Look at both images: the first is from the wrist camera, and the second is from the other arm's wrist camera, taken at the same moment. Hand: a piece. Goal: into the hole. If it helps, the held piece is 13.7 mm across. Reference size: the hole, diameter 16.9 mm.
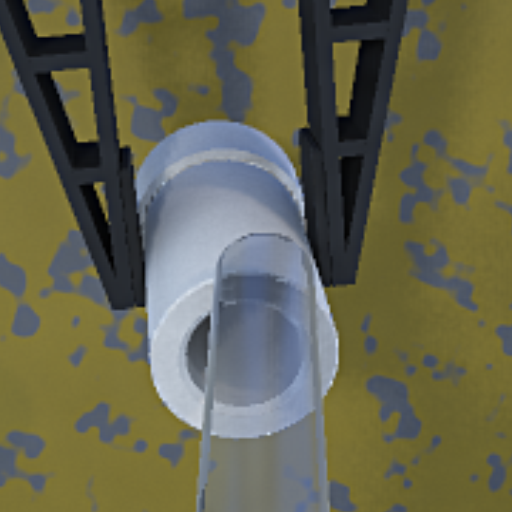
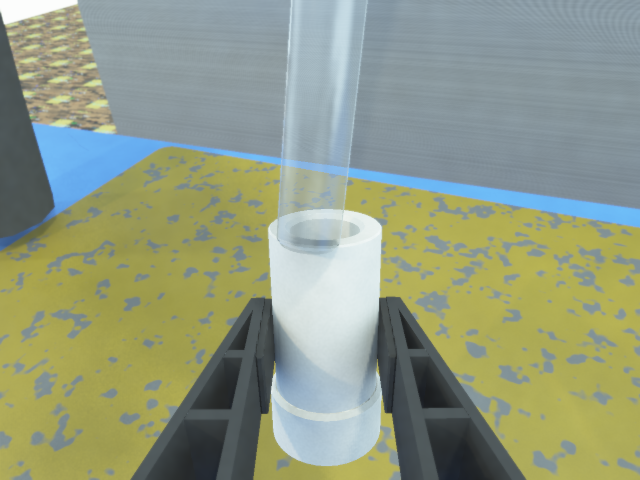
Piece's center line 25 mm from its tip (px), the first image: (263, 364)
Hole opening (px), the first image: (245, 359)
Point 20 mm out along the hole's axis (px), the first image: (258, 432)
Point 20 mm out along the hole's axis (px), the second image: (324, 141)
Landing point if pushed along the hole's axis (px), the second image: (308, 246)
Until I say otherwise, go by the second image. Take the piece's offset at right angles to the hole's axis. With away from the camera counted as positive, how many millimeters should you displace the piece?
13.1 mm
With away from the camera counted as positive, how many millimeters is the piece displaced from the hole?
-13.1 mm
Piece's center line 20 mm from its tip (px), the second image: (316, 150)
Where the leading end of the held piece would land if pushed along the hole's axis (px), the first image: (263, 273)
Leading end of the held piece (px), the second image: (308, 243)
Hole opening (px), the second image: (324, 225)
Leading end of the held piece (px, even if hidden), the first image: (264, 275)
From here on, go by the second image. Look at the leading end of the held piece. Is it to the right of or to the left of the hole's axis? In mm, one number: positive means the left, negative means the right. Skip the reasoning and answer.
3.8
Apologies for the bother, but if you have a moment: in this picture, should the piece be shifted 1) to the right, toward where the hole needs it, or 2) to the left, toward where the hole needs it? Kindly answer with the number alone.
1
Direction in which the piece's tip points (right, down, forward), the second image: [-0.09, 0.93, 0.36]
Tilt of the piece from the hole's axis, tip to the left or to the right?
Left
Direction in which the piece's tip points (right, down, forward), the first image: [0.01, -0.47, 0.88]
